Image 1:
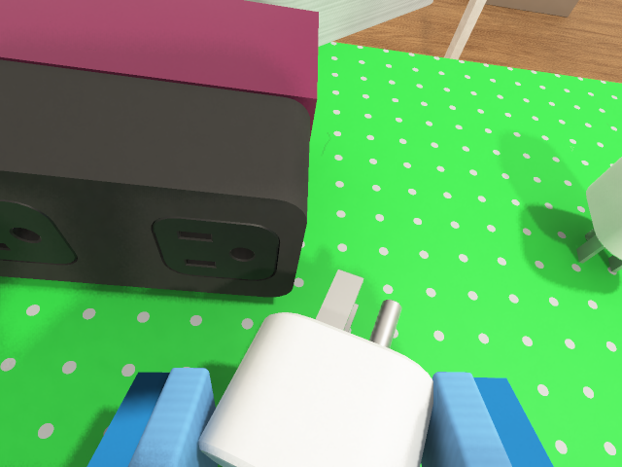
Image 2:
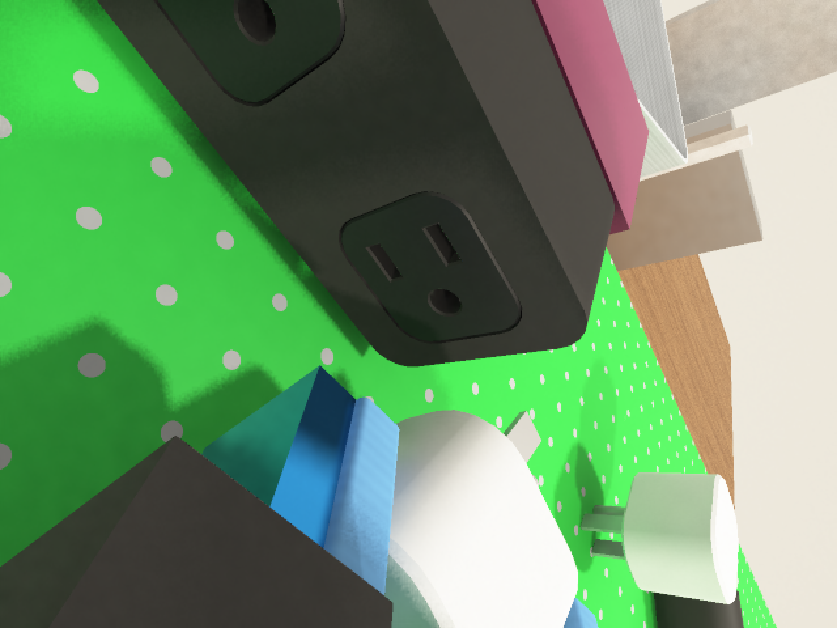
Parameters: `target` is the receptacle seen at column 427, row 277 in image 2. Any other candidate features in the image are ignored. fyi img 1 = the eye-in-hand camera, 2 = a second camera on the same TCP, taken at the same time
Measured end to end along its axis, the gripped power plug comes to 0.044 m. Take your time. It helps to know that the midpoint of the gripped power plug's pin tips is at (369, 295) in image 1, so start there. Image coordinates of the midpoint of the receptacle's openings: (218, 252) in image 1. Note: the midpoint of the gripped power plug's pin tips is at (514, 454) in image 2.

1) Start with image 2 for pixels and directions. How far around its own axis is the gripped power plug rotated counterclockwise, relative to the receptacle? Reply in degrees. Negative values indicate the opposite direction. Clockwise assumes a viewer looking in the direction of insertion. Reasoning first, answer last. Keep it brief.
Across its tip, its midline runs from (496, 416) to (533, 490)
Matched to the receptacle, that would run from (501, 416) to (527, 490)
So it's rolled about 9° counterclockwise
Answer: +9
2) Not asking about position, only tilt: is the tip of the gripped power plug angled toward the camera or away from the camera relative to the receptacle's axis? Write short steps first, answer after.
If it were straight, the gripped power plug would be seen about 60° from end-on
It's seen about 42° from end-on
Its back end leans 60 - 42 = 18° toward the camera, so its tip points away from the camera
Answer: Away
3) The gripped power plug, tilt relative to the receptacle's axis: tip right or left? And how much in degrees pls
Right, 15°
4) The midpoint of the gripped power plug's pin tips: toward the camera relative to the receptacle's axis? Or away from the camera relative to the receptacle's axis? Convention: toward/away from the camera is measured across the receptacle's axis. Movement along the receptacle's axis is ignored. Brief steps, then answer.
Image 2: tip at (514, 454), receptacle at (427, 277)
Image 1: tip at (369, 295), receptacle at (218, 252)
Let g be the gap along the axis, d the offset away from image 2's camera, and s the offset to the right in image 2
s ≈ 26.8 mm
In image 2 it looks 20.6 mm out along the axis: 0.72 g + 0.68 d - 0.15 s = 20.6
In image 1 it looks 36.9 mm across the axis (right is positive): 0.82 d + 0.57 s = 36.9
Solving: g = 9.3 mm, d = 26.4 mm
Answer: Away
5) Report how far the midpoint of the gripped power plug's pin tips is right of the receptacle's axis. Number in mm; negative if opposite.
+26.8
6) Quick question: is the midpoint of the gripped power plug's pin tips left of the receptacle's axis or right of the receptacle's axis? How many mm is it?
Right, 26.8 mm
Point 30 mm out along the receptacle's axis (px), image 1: (195, 376)
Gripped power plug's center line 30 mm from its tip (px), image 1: (322, 418)
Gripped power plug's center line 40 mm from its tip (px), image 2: (397, 620)
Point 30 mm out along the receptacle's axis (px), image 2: (346, 415)
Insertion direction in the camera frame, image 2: [0.38, -0.67, 0.64]
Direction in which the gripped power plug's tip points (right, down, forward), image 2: [0.54, -0.34, 0.77]
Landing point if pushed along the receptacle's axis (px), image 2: (526, 416)
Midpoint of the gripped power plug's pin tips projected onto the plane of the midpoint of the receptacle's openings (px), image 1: (366, 263)
